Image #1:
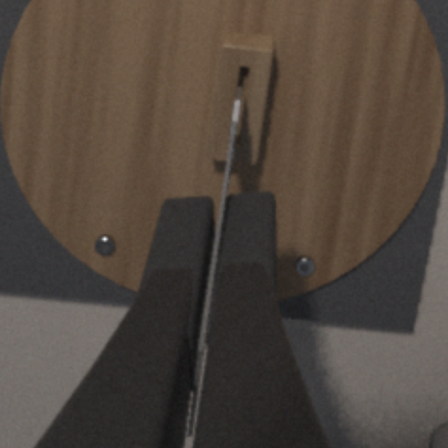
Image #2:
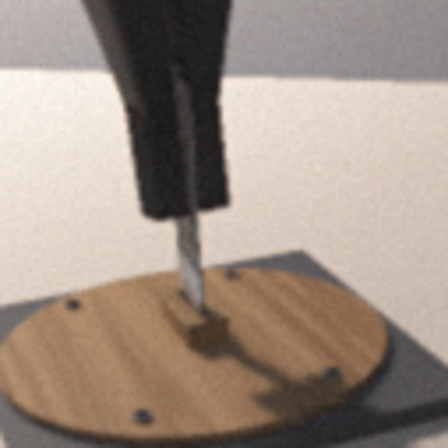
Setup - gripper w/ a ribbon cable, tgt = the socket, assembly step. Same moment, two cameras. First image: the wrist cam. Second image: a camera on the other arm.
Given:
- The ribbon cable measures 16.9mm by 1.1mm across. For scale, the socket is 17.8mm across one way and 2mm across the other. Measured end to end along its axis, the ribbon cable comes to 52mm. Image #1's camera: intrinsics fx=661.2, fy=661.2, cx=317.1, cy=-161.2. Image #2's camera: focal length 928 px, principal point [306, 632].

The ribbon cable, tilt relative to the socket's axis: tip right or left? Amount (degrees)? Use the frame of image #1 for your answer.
0°
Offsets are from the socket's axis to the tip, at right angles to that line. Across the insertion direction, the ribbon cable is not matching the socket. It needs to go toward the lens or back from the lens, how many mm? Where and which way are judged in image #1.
Toward the lens, 2.3 mm.
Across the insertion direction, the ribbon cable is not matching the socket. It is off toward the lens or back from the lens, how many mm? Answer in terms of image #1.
Back from the lens, 2.3 mm.
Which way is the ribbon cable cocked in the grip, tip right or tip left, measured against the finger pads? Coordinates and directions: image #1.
right
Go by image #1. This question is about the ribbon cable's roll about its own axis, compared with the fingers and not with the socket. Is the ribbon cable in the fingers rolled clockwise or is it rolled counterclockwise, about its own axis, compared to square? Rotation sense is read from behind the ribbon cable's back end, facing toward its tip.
clockwise
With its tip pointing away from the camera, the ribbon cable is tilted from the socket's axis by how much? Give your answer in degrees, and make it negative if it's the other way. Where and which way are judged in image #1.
-9
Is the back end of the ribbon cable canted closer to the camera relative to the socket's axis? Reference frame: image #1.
no
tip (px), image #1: [235, 120]
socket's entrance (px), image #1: [239, 106]
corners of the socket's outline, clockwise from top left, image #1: [240, 67], [249, 68], [238, 145], [229, 144]
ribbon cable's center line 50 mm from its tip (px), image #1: [197, 376]
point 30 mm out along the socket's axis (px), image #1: [226, 206]
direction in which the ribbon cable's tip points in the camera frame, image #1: [-0.01, -0.31, 0.95]
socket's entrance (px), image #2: [191, 302]
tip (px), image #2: [192, 300]
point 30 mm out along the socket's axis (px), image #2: [177, 176]
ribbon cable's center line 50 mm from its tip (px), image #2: [175, 84]
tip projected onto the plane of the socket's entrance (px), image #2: [193, 306]
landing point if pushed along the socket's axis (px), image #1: [236, 116]
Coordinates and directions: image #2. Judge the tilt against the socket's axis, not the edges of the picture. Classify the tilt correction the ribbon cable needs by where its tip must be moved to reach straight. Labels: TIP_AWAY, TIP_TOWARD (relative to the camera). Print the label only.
TIP_TOWARD
